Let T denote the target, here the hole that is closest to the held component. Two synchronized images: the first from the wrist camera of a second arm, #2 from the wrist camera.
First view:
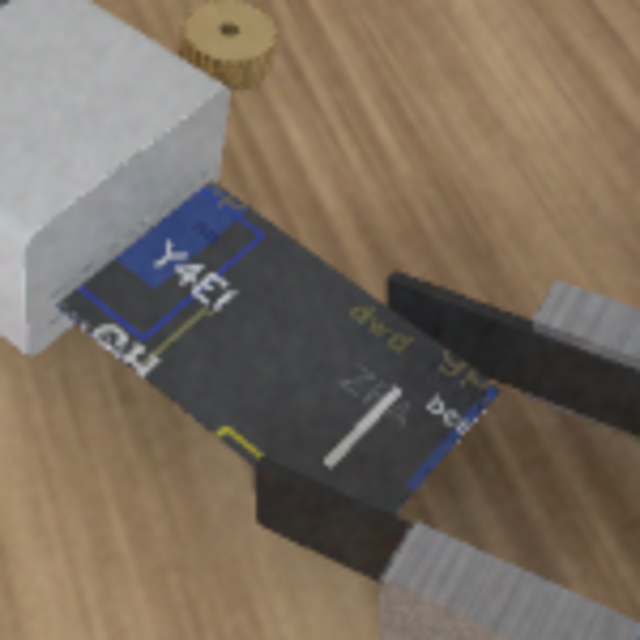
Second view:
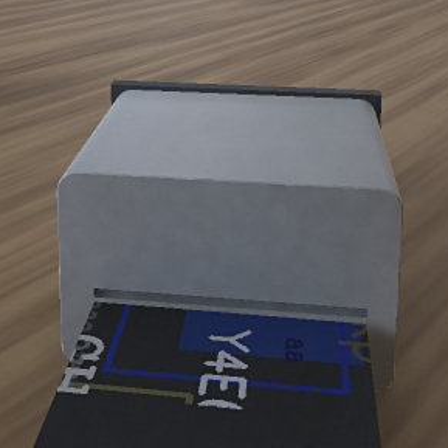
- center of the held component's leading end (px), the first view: (137, 239)
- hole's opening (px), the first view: (132, 232)
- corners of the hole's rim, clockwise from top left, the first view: (50, 295), (206, 169), (206, 174), (50, 301)
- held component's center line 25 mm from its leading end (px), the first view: (217, 301)
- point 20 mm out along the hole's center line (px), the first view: (197, 278)
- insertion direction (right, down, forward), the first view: [-0.76, -0.54, 0.36]
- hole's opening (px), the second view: (228, 302)
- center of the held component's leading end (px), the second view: (227, 313)
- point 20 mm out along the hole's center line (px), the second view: (218, 364)
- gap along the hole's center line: 2 mm
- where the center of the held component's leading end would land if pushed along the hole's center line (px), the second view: (227, 308)
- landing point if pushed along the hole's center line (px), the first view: (131, 235)

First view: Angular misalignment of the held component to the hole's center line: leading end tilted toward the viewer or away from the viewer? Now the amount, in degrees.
2 degrees toward

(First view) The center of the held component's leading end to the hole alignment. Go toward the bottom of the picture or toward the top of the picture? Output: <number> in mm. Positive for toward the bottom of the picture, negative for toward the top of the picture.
-1

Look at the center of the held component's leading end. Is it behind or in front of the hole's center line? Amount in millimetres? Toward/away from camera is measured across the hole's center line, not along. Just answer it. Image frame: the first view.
1 mm behind

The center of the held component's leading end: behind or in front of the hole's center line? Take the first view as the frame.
behind
